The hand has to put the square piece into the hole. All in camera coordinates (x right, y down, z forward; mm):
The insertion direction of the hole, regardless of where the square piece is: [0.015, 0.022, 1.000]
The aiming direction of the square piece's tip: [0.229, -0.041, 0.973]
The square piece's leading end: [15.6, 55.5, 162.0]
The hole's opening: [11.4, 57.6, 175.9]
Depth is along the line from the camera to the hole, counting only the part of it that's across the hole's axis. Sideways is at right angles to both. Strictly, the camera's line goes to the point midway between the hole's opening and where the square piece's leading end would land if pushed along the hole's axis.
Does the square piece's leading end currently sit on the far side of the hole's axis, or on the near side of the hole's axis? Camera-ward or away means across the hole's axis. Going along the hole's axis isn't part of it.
Near side
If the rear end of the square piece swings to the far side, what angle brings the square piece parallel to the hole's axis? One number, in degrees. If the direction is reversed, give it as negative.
-1
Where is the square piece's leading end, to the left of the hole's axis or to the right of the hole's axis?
Right
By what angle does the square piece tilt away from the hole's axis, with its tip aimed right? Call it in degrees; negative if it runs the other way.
13
